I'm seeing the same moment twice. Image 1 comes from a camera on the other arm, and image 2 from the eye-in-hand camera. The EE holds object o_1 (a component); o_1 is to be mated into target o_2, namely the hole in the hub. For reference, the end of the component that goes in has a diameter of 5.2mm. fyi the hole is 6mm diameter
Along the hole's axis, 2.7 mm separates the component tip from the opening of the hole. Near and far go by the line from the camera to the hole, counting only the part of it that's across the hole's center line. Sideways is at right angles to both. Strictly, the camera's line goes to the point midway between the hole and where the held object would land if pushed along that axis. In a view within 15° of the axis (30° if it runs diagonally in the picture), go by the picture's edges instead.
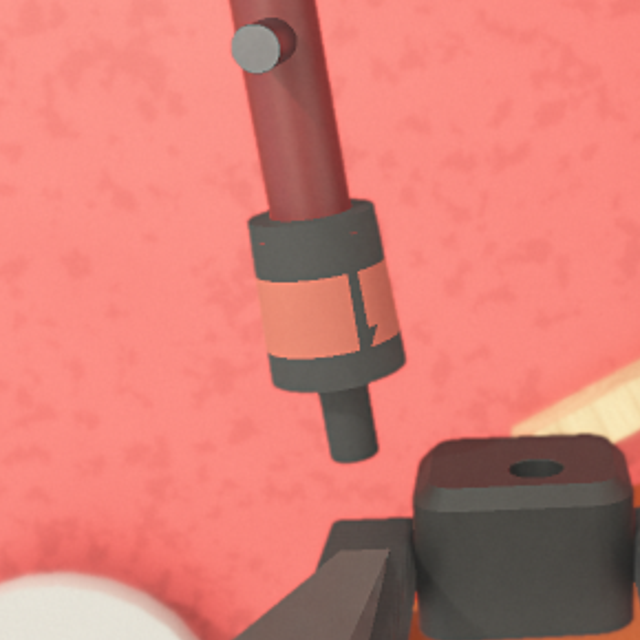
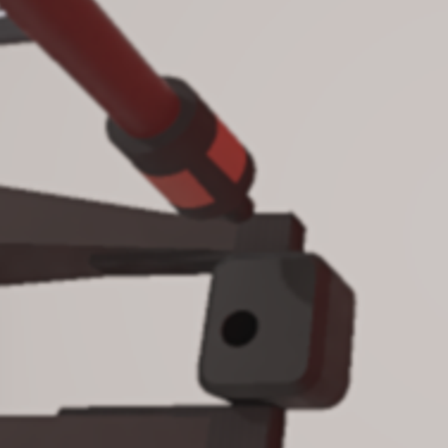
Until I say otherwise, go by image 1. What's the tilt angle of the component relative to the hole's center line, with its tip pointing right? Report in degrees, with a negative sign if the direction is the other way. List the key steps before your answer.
Tip at (355, 455)
30 mm back along its center line: (304, 175)
If it were straight, that would be at (336, 171)
The difference has a component of 31.5 px left
At about 10.32 px/mm, that's 31.5 / 10.32 = 3.1 mm
Its rear end leans asin(3.1 / 30) = 6° that way, so its tip points right
So: 6
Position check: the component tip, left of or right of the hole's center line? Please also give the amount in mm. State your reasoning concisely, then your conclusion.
Tip at (355, 455), hole at (536, 468)
Gap along the axis ≈ 2.7 mm
Pushed straight in, it lands at (357, 479)
Its miss has a component of 179.3 px left
Scale that way ≈ 9.41 px/mm
Offset = 179.3 / 9.41 = 19.1 mm
So: 19.1 mm left
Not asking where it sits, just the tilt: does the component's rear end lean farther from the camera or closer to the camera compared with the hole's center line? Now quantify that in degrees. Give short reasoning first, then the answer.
If it were straight, the component would be seen about 71° from end-on
It's seen about 70° from end-on
Its rear end leans 71 - 70 = 1° closer to the camera, so its tip points farther from the camera
So: 1° closer
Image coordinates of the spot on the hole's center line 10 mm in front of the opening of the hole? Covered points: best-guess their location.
(533, 380)
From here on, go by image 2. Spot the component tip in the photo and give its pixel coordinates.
(240, 210)
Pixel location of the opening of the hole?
(239, 328)
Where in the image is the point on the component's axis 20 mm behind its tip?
(176, 140)
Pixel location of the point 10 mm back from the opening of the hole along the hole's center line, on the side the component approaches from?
(209, 311)
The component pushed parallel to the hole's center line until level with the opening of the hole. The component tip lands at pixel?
(247, 216)
